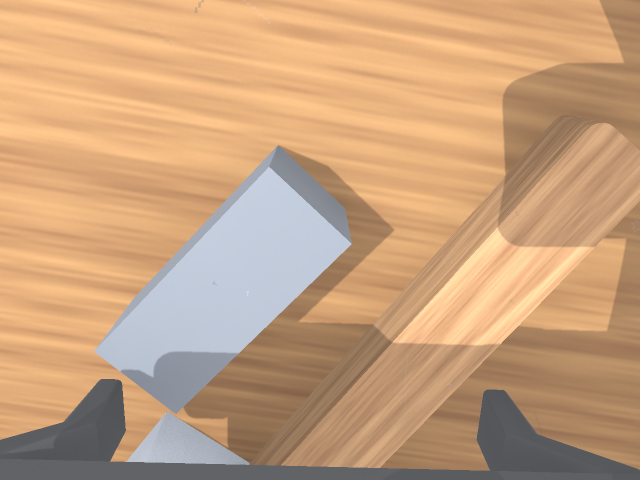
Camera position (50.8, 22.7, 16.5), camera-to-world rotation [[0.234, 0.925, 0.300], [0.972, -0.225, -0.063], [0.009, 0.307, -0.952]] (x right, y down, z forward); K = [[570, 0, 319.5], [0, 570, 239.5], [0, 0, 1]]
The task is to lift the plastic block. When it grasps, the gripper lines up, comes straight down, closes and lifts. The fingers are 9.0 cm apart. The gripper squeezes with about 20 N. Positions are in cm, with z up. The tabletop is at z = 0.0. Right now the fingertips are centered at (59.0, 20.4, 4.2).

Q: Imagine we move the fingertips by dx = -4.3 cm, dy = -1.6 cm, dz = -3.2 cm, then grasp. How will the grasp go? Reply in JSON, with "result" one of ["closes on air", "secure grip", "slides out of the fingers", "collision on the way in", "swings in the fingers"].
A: {"result": "secure grip"}
